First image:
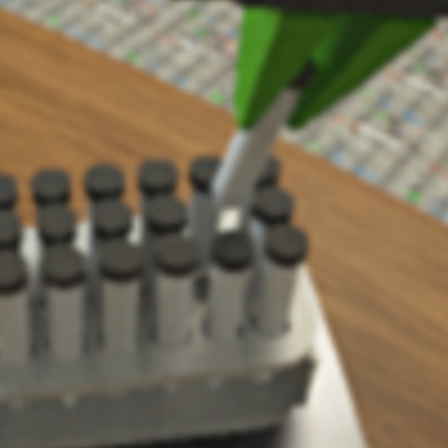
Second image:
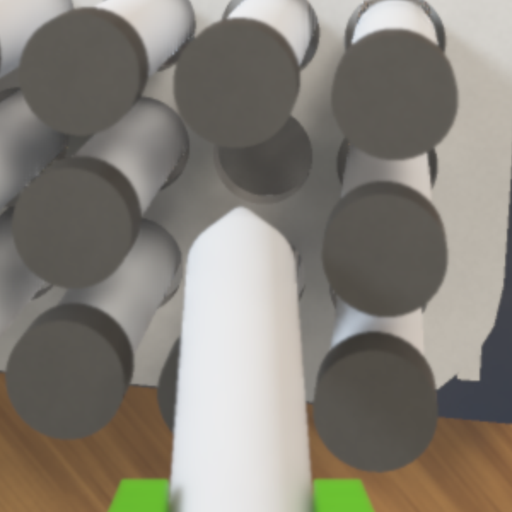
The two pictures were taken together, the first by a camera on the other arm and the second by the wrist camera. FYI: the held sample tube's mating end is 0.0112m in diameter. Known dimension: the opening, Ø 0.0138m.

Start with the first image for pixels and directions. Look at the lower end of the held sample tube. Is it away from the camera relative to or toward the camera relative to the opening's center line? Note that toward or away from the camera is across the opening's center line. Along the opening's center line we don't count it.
away

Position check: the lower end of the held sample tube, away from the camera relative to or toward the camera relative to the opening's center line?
away

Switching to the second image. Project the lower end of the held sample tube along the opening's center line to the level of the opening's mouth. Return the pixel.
(271, 143)

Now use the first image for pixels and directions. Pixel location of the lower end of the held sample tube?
(222, 208)

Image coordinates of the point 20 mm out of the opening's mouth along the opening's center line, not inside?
(215, 249)

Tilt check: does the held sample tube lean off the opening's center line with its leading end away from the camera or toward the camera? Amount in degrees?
10° away

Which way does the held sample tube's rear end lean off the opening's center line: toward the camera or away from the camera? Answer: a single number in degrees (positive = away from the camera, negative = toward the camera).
-10

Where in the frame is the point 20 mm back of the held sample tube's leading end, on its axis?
(240, 172)

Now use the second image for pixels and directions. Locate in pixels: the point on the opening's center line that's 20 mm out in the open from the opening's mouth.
(246, 193)

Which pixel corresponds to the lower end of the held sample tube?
(241, 218)

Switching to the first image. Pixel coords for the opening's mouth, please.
(210, 289)

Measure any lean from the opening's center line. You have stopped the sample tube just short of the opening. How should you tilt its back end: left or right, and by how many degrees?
Left, 11°

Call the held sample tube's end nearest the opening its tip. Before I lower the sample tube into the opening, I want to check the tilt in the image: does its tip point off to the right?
No

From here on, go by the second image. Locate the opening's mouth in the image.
(262, 155)

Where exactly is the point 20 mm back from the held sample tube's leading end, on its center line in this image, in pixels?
(241, 321)

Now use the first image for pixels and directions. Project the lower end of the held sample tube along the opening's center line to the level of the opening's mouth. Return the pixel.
(212, 285)

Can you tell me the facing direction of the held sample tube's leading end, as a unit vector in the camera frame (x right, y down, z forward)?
[-0.15, 0.38, 0.91]

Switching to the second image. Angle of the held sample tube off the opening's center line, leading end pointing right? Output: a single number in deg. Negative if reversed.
-6

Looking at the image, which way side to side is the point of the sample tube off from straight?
Left

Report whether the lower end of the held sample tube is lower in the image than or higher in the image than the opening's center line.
higher

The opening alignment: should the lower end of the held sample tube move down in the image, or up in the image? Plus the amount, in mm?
1.6 mm down
